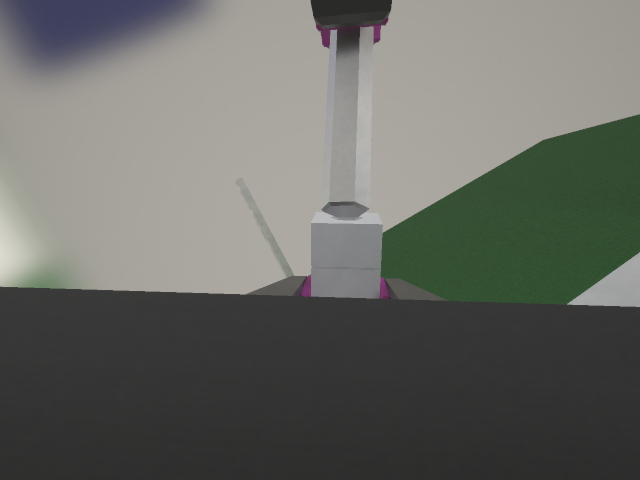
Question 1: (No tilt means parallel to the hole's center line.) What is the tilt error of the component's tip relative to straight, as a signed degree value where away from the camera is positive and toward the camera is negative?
-28°

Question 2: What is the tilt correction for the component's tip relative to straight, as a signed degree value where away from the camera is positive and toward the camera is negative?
+28°

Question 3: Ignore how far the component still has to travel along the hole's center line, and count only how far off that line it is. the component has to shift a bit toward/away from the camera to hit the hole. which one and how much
away, 33 mm

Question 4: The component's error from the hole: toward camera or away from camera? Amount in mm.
Toward camera, 33 mm.

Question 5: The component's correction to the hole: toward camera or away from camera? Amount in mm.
Away from camera, 33 mm.
